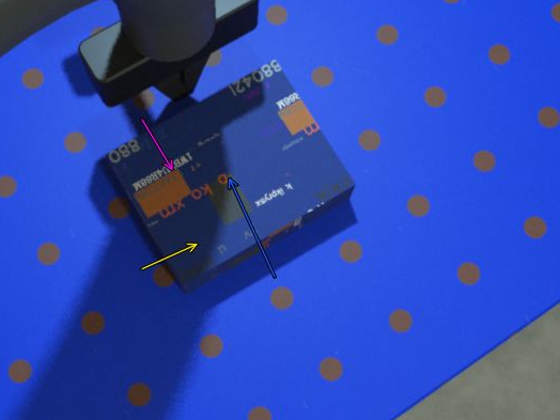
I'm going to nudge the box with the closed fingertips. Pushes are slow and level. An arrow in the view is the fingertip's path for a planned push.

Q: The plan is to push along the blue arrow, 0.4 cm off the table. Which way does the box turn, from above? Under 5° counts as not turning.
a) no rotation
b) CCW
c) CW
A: a
